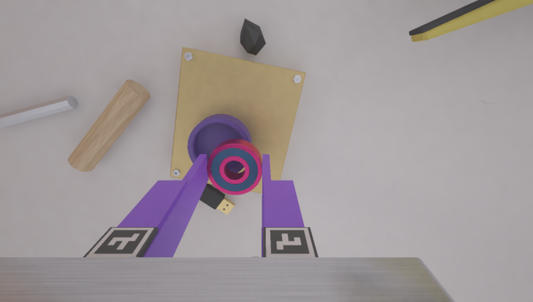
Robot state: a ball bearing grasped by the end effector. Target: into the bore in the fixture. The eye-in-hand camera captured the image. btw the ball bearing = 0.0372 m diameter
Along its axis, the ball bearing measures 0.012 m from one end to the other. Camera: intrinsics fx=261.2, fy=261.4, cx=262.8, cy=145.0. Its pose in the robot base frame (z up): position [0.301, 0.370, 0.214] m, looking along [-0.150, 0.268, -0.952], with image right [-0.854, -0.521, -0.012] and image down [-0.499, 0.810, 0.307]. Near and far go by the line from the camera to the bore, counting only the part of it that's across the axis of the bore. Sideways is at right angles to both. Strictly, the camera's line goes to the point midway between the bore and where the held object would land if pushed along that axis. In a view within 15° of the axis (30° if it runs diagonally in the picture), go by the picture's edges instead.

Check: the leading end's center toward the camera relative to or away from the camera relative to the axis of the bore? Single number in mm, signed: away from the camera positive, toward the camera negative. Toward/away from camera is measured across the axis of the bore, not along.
2.3

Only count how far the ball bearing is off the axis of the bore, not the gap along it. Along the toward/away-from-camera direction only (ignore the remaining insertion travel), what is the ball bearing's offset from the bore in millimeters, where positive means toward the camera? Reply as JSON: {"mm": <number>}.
{"mm": -2.3}

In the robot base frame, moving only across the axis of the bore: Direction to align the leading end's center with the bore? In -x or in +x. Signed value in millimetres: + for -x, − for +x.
-15.9

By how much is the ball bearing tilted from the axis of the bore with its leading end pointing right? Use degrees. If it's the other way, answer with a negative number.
1

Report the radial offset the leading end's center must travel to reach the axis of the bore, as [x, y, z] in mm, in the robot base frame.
[15.9, -0.1, 0.0]

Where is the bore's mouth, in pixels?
(218,148)

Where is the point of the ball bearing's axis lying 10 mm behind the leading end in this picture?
(234,169)

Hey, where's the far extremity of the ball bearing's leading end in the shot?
(227,185)

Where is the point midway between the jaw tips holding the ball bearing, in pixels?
(235,166)

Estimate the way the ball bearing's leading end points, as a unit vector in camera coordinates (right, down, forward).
[0.03, -0.31, 0.95]

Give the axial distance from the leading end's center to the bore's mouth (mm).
8.4 mm

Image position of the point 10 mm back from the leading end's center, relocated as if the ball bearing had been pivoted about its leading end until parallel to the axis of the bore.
(234,169)

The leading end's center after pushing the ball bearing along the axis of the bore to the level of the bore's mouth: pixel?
(237,159)
